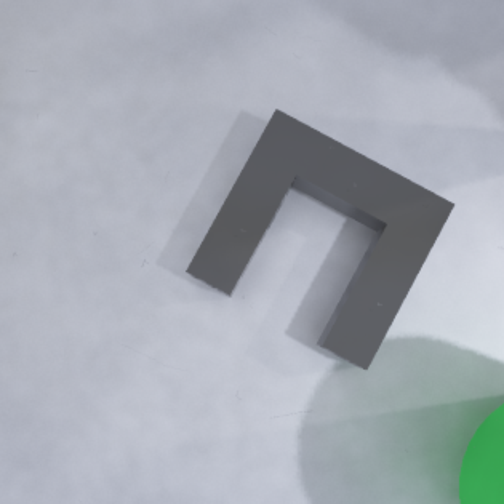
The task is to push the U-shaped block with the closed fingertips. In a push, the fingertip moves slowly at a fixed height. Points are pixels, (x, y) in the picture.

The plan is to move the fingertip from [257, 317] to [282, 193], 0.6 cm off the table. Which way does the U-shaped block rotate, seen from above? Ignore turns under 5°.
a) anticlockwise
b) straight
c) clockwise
c
